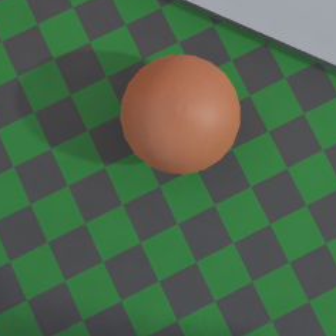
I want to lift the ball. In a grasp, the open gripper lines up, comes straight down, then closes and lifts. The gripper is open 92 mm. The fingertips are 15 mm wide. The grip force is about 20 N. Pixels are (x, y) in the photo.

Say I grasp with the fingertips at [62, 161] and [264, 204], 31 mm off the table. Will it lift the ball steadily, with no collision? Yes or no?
No
